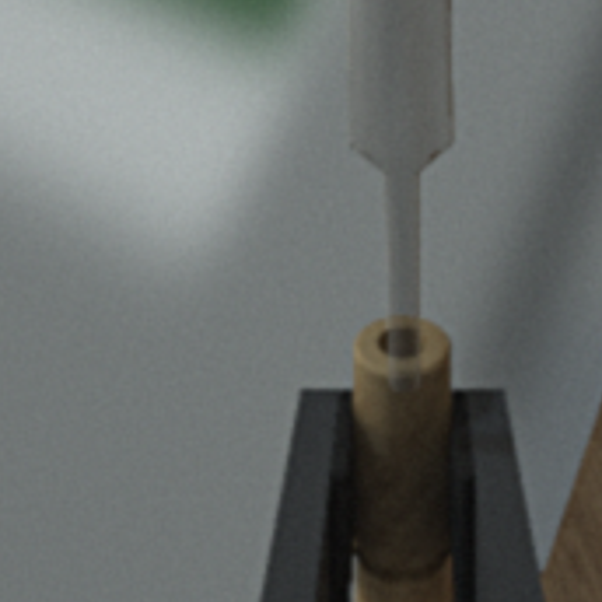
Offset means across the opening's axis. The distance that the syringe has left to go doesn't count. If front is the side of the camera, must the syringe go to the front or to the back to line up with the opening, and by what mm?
To the back, 7 mm.

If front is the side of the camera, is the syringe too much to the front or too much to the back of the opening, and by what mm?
Too much to the front, 7 mm.

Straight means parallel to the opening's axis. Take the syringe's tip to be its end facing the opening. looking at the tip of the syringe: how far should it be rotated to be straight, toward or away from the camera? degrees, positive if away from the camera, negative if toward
+8°
